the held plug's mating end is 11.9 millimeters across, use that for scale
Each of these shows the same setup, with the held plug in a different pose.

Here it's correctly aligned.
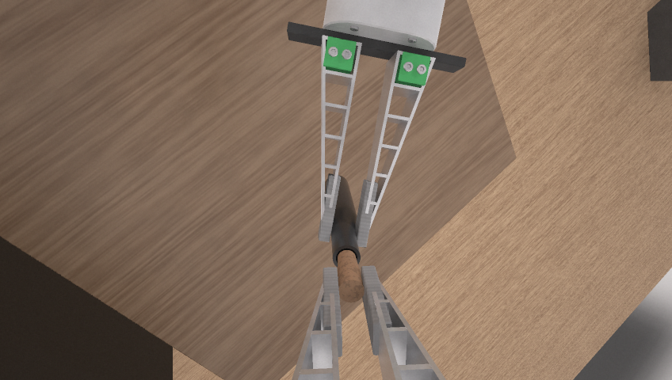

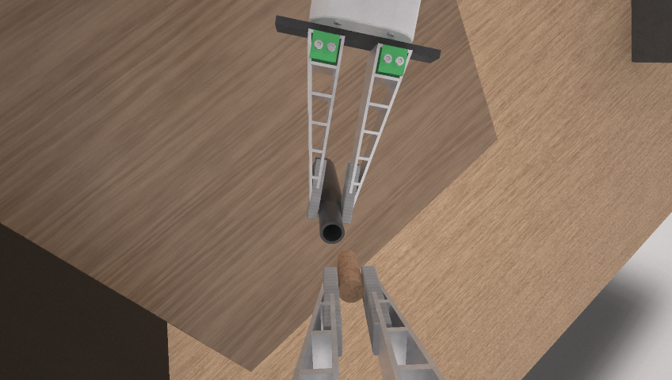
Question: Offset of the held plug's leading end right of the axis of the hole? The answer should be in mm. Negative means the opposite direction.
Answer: +6
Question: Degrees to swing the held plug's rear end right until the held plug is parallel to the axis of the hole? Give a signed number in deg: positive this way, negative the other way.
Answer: +2
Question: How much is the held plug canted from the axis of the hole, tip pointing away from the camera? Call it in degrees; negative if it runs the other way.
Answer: +3

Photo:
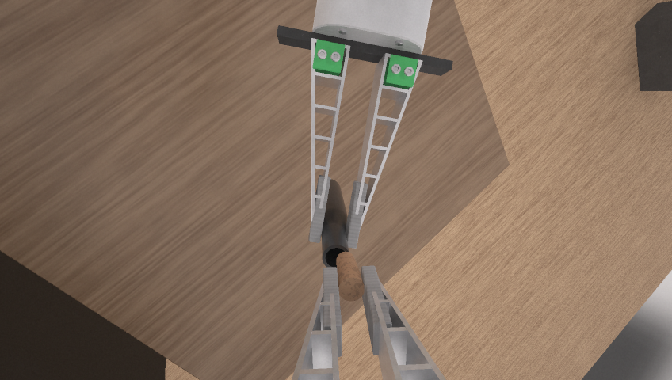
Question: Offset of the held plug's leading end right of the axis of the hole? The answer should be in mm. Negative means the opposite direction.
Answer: +5
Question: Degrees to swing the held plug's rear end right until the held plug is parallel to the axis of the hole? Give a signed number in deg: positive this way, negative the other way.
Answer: -1
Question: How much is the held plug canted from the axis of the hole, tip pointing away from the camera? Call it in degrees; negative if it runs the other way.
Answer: +2

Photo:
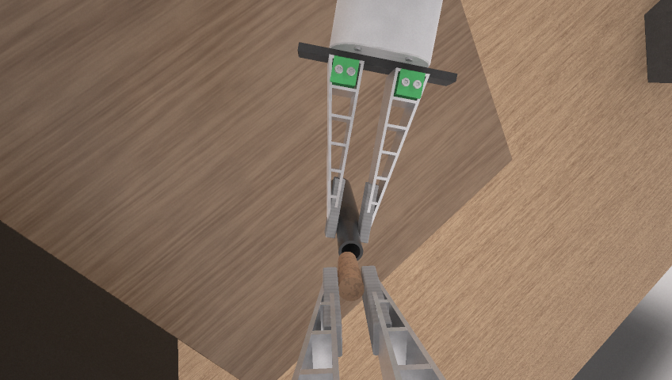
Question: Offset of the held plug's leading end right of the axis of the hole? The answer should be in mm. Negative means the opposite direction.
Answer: -3
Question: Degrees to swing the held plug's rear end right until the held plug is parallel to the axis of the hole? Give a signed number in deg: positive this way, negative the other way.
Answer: 0
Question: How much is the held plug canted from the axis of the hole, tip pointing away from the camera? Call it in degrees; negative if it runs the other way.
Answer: +4

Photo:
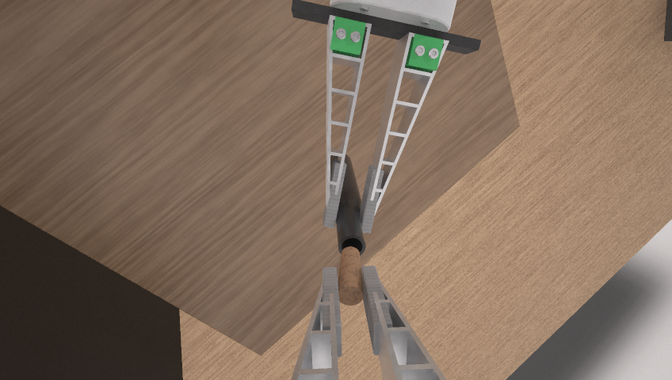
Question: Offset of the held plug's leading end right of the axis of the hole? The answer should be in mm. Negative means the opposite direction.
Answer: -1
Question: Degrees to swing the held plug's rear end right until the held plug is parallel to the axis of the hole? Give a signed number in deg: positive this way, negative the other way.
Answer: +5
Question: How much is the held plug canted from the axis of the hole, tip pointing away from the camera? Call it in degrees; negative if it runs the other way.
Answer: -2

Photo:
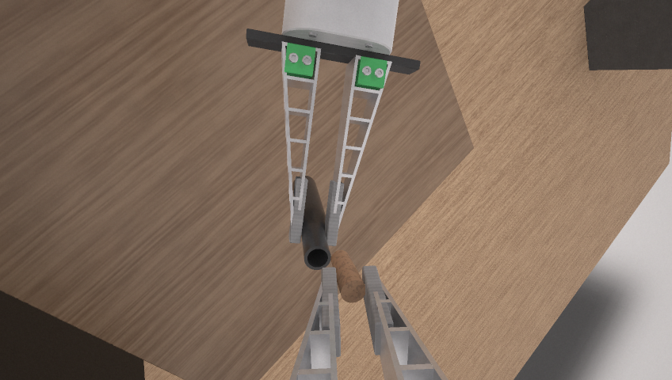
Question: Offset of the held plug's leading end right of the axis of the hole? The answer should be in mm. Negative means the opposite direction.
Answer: +12
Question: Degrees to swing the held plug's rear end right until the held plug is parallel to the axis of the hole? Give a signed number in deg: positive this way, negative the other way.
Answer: -3
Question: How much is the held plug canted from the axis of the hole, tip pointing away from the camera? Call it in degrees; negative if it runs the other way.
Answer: -1

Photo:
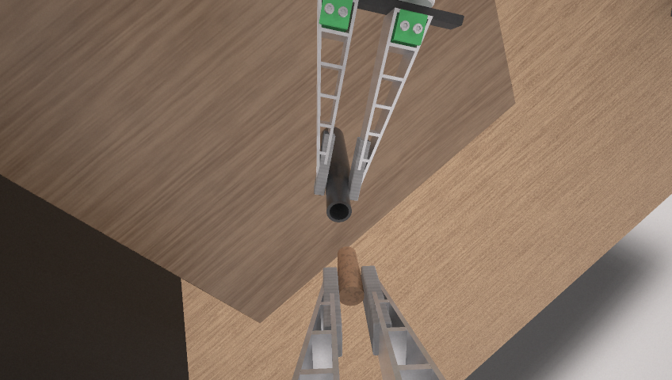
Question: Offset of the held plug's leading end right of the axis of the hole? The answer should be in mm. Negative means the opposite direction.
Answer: +2
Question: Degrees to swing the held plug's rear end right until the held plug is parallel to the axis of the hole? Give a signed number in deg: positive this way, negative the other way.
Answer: 0
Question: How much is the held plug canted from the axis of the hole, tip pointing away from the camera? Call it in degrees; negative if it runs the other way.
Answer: 0

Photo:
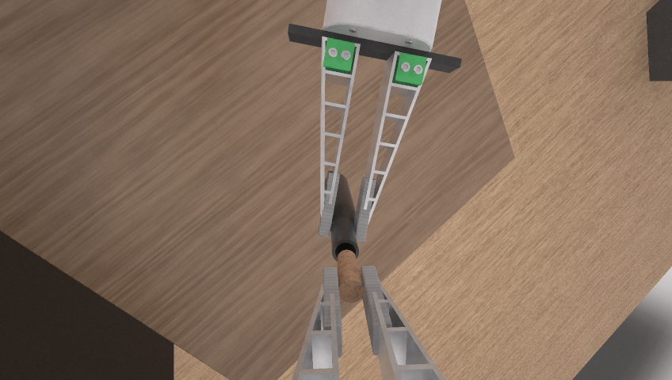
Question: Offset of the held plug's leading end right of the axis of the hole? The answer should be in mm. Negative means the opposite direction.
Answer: 0
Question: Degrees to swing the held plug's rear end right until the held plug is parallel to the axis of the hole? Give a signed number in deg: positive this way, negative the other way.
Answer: 0
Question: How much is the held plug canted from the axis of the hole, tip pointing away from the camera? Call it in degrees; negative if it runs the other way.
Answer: 0
